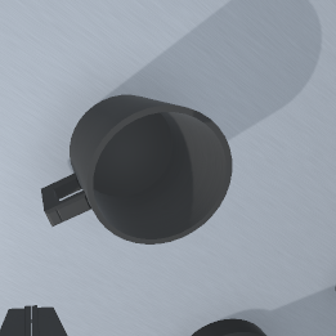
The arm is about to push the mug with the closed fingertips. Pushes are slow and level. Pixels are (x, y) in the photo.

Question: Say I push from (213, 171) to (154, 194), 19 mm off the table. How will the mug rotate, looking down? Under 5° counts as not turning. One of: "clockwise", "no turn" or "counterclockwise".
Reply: clockwise
